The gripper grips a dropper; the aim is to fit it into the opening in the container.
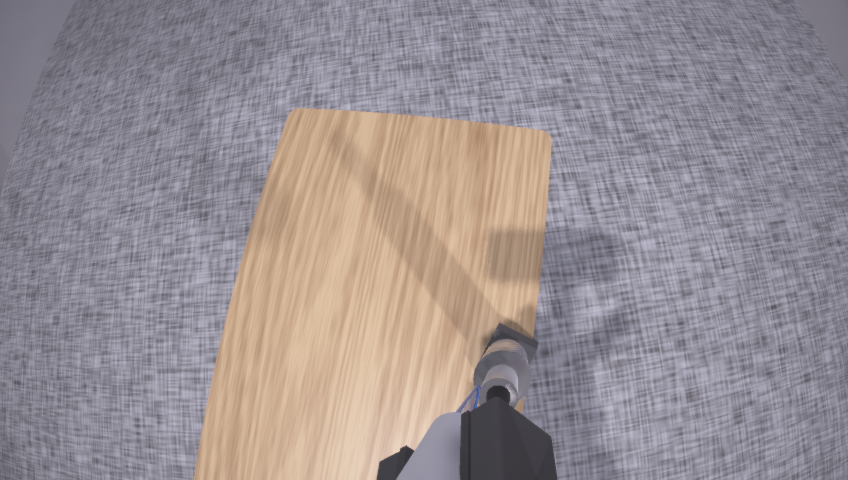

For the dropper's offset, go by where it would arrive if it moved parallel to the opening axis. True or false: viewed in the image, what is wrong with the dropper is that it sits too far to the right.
False
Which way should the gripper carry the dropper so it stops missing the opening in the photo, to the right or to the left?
It should carry it to the right.
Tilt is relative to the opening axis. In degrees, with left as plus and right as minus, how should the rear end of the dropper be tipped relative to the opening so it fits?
-2°
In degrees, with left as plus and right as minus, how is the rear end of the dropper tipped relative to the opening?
+2°
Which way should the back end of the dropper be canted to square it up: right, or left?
It should be canted right.
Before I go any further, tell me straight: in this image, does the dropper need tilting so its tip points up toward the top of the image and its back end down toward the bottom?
No
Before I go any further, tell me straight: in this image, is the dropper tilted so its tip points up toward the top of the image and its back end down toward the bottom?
Yes
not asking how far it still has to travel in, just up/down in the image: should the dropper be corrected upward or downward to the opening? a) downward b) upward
a
